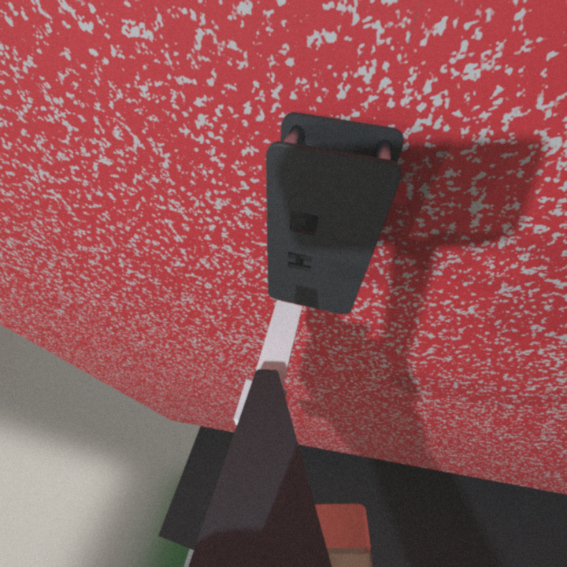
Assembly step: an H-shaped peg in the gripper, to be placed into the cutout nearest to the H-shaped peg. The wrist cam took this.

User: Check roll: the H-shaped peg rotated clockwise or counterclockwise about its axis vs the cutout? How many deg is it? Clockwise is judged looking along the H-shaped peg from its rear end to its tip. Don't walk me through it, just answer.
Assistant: clockwise, 1 degree

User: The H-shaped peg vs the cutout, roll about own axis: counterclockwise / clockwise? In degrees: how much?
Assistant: clockwise, 1 degree

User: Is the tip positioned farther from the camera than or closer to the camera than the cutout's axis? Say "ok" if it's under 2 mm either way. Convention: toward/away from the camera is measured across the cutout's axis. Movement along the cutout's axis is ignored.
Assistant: ok

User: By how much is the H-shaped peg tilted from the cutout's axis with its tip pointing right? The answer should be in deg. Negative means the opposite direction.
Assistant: -1

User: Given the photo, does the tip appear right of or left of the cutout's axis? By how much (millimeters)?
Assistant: right, 1.2 mm

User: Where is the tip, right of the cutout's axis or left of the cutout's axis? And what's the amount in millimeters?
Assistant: right, 1.2 mm

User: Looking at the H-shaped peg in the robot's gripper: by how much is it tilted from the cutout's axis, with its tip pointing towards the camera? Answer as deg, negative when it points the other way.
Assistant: 3

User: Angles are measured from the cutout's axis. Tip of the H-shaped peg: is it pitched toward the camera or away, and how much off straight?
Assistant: Toward, 3°

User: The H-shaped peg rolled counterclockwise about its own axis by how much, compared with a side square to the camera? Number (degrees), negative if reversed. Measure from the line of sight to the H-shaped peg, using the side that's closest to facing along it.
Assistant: 4
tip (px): (288, 309)
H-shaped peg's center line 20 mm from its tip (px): (274, 362)
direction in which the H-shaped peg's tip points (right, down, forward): [0.24, -0.80, 0.55]
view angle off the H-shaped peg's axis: 62 degrees

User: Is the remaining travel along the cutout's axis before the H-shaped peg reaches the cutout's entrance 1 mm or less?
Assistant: no
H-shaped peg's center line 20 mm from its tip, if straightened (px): (273, 361)
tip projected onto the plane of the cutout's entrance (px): (301, 263)
